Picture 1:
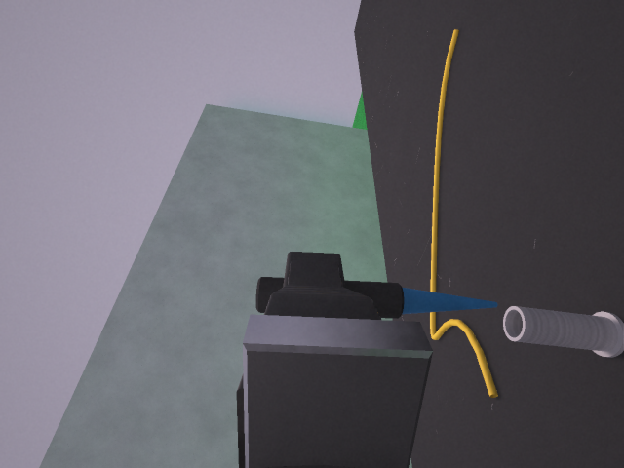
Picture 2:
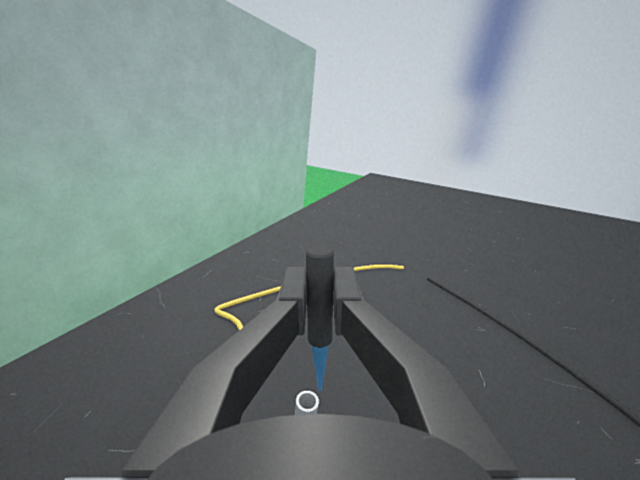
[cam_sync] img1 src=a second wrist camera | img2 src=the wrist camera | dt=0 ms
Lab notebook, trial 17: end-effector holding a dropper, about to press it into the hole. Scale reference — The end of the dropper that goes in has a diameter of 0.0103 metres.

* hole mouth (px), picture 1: [513, 323]
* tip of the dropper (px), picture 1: [496, 304]
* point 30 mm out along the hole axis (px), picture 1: [439, 315]
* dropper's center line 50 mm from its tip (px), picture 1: [366, 299]
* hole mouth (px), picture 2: [307, 400]
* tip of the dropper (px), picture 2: [320, 389]
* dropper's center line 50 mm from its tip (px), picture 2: [320, 320]
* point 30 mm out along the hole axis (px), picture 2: [312, 364]
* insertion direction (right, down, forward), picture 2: [-0.11, 0.91, 0.41]
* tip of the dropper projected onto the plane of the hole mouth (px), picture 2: [318, 399]
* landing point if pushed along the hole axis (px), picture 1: [518, 307]
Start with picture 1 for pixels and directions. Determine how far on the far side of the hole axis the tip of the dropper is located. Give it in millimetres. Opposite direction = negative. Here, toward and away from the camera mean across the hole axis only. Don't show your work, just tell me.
-2.4
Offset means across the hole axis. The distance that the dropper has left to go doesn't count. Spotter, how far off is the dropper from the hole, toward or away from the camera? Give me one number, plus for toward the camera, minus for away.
+2.4 mm
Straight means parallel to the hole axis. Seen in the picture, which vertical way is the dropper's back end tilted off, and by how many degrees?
Down, 4°
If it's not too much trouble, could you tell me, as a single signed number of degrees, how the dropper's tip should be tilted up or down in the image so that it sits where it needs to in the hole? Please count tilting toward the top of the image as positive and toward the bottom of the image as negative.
-4°
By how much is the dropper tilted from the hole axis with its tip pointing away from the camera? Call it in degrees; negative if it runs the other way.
-5
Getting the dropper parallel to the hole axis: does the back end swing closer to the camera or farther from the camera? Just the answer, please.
closer
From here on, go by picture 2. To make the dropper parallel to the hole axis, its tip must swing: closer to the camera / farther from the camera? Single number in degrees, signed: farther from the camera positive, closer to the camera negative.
2
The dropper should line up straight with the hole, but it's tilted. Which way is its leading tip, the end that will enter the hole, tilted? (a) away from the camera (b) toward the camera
b
